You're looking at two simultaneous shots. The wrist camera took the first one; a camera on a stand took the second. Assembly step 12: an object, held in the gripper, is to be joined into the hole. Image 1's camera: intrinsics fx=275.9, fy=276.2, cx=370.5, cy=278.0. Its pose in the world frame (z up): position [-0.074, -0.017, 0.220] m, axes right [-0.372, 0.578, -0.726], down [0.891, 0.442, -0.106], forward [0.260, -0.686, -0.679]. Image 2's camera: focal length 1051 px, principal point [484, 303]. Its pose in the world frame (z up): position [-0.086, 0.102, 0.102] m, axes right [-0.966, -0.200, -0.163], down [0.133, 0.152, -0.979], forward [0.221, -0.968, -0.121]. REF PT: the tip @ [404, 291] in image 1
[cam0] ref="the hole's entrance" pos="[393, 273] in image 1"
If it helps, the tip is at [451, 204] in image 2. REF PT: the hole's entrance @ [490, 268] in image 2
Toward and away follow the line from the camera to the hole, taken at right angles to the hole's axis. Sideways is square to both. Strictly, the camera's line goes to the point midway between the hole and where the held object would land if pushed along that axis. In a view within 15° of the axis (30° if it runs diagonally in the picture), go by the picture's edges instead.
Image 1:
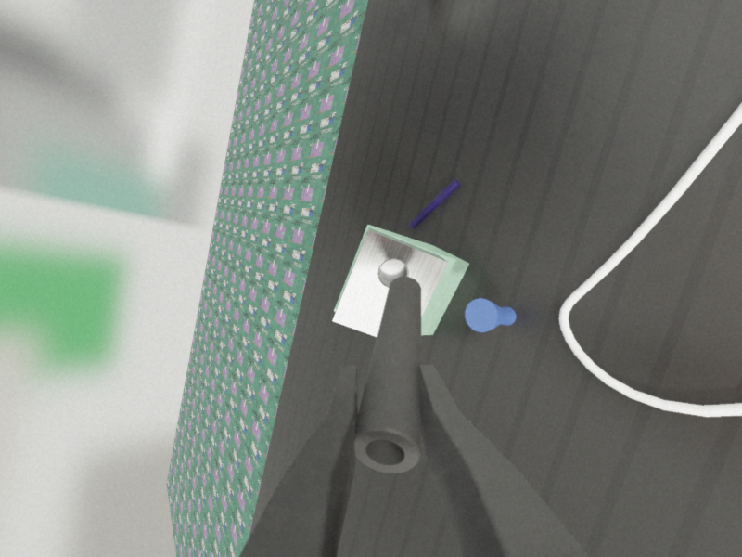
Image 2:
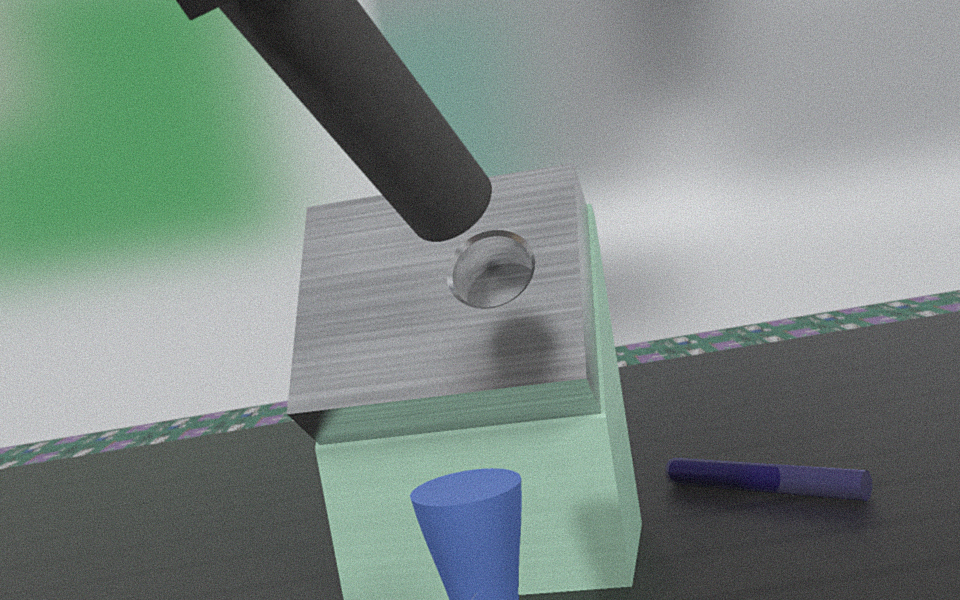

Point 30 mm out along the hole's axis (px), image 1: [397, 287]
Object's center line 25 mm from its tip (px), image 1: [401, 314]
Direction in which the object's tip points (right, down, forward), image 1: [0.17, -0.43, 0.89]
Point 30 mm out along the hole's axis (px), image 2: [454, 196]
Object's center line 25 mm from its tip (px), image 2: [388, 126]
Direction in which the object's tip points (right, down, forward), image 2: [0.46, 0.53, 0.71]
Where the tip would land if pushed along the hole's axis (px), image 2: [491, 283]
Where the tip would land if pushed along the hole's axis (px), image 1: [398, 275]

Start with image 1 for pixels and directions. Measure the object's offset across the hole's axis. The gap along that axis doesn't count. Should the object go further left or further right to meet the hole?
left

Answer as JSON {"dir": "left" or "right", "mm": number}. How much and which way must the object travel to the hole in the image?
{"dir": "left", "mm": 3}

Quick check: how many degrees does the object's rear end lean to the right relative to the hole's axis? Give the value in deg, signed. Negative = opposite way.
-13

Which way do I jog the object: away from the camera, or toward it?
toward

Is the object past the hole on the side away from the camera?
Yes

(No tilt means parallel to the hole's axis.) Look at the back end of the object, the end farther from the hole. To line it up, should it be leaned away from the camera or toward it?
Toward it

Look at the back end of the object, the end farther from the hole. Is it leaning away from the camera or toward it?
Away
